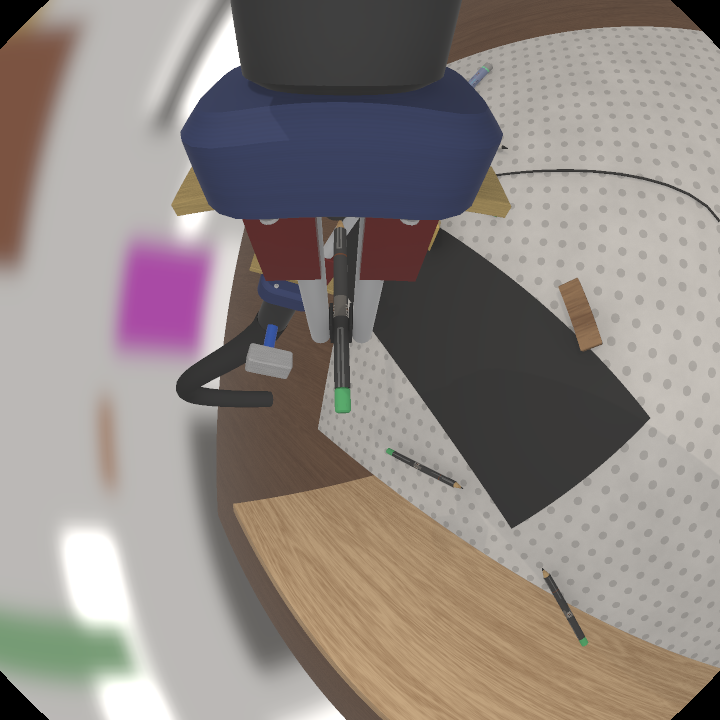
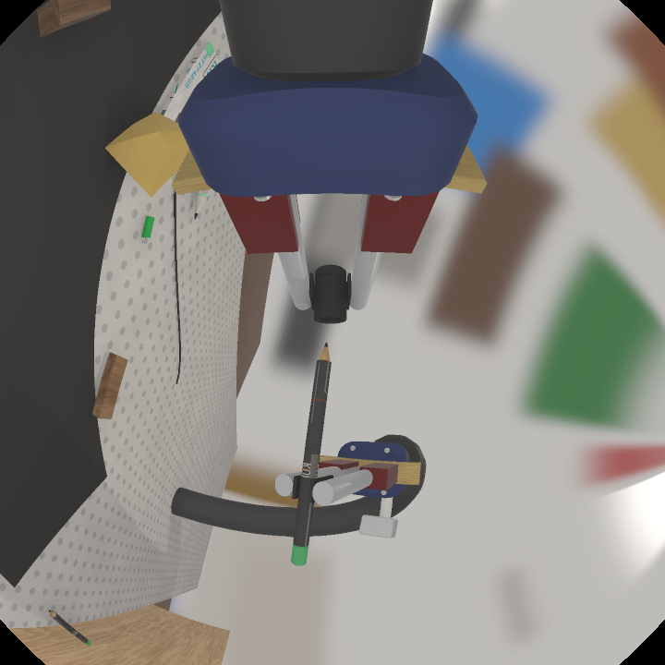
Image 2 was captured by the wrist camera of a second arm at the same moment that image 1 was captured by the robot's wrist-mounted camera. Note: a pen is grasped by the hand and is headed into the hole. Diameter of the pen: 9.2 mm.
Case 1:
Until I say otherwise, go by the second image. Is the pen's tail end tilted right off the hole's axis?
No
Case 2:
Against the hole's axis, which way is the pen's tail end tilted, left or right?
Left
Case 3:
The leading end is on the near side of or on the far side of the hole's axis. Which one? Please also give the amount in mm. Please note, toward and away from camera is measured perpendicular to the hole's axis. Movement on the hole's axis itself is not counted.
Far side, 2.5 mm
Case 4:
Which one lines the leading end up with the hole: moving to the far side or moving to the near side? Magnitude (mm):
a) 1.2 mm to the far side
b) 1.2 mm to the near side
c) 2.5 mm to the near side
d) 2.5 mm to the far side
c
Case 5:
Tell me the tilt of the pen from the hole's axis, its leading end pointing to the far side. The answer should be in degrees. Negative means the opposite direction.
11
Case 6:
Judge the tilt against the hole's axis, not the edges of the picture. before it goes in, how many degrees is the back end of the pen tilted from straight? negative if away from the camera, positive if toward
+11°
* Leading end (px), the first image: (340,218)
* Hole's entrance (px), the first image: (336,210)
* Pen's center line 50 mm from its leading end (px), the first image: (340,273)
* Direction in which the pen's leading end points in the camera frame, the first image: [-0.04, -0.96, 0.27]
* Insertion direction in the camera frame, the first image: [-0.04, -0.88, 0.48]
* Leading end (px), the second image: (326,342)
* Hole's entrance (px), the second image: (330,320)
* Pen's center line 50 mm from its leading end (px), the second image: (316,422)
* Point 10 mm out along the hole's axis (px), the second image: (330,335)
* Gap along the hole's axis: 14.1 mm
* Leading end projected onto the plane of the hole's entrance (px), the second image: (326,321)
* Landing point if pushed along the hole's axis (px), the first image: (340,209)
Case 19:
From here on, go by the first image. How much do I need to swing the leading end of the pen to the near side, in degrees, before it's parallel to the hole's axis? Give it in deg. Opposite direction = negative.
-13
